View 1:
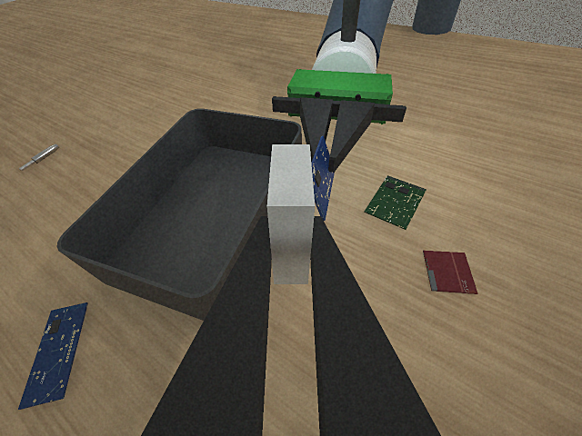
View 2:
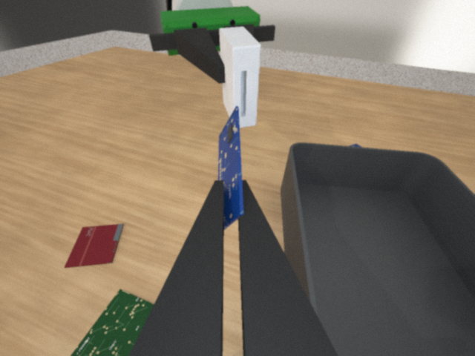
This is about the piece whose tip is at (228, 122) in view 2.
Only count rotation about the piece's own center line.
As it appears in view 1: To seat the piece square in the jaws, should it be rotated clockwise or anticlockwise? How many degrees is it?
24 degrees clockwise

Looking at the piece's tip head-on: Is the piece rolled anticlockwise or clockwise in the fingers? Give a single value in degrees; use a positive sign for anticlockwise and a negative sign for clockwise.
24

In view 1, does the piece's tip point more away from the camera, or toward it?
toward

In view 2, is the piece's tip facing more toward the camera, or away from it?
away
